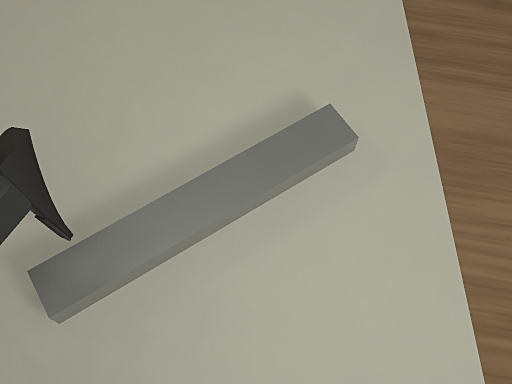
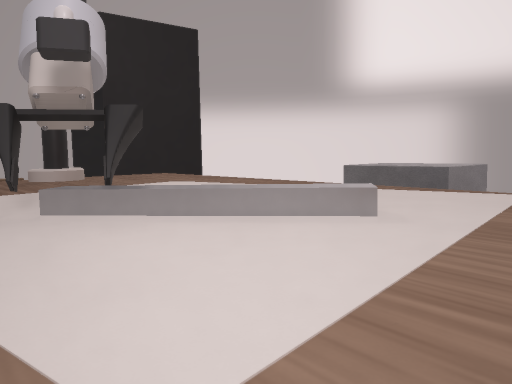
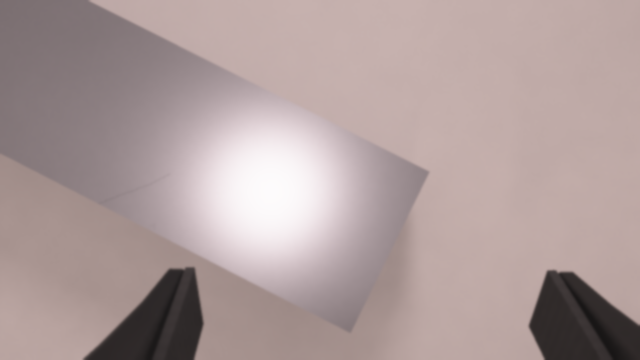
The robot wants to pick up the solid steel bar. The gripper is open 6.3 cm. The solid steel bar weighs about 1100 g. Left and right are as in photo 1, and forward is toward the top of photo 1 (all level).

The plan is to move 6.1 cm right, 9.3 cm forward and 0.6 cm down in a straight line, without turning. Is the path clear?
No
